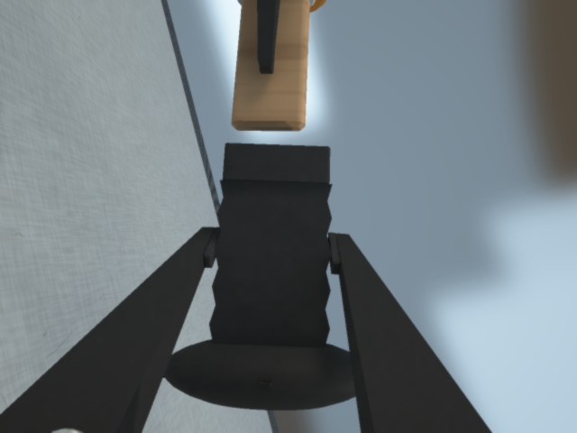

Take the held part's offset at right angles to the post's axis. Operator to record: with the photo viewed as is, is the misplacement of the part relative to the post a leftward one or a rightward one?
Rightward
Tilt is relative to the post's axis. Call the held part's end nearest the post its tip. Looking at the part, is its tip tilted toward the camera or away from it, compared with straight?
toward
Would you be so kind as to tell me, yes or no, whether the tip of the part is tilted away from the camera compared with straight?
No
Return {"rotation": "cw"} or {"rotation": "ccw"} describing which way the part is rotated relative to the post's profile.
{"rotation": "cw"}
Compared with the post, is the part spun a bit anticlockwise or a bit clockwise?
clockwise
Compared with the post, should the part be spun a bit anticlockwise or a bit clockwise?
anticlockwise
